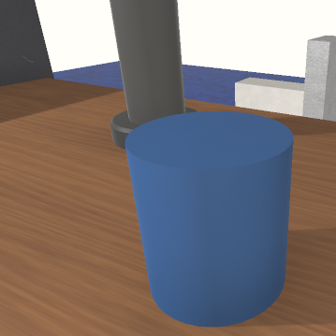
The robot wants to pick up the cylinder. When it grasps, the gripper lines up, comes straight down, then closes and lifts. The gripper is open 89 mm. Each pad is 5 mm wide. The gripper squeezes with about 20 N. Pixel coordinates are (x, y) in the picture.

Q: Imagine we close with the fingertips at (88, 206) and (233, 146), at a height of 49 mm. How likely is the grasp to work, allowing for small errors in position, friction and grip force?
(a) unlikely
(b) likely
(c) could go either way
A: a
